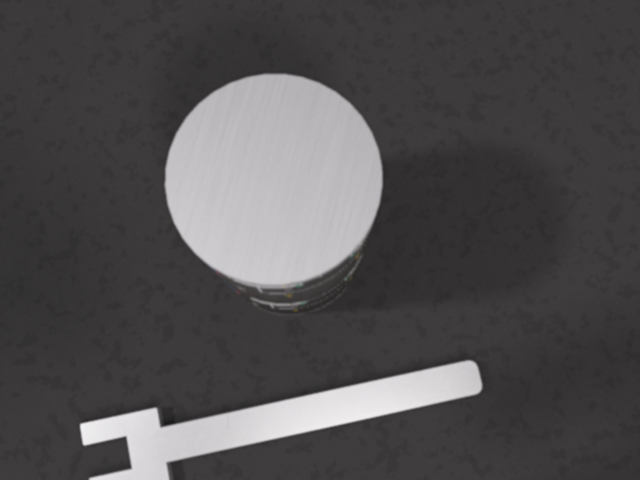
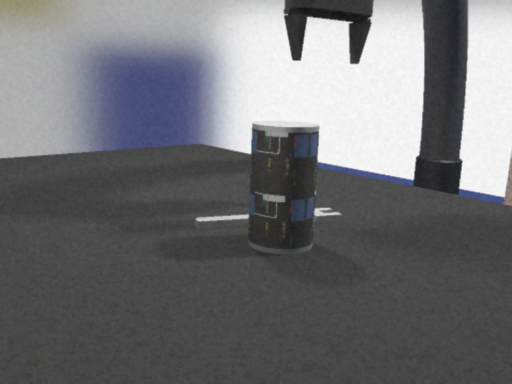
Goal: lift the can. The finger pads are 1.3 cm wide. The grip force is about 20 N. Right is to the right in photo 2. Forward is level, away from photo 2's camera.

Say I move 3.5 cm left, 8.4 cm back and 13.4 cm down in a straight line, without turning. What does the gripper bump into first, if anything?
The can
